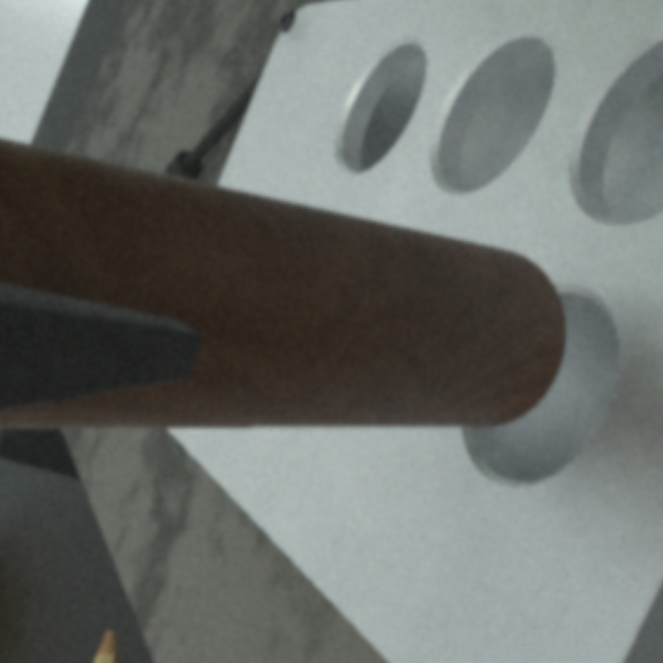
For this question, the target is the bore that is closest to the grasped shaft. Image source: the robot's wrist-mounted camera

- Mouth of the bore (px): (533, 383)
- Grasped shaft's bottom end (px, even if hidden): (492, 338)
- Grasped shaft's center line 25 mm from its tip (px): (395, 328)
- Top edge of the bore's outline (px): (576, 292)
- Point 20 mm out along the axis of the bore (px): (442, 345)
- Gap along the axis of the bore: 10 mm
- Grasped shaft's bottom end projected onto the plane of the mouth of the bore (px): (536, 357)
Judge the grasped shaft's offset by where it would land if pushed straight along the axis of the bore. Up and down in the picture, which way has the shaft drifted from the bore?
Up
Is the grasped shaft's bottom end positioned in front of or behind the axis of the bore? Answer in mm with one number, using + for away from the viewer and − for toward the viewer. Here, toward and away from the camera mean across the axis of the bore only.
2
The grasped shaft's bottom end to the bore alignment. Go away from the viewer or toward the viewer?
Toward
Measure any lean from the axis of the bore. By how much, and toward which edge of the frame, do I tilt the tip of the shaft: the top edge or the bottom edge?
10° toward the bottom edge
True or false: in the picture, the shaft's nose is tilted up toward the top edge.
True
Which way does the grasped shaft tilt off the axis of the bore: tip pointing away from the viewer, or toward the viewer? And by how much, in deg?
19° away
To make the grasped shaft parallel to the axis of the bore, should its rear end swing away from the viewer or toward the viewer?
Away
